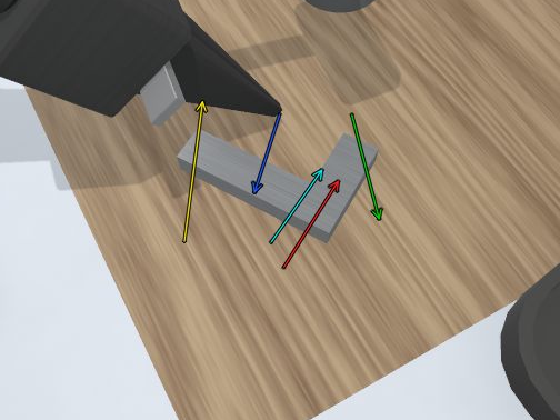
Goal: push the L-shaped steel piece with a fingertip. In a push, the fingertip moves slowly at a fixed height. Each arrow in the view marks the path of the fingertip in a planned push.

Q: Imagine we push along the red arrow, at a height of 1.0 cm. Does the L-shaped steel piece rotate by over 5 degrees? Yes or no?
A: Yes
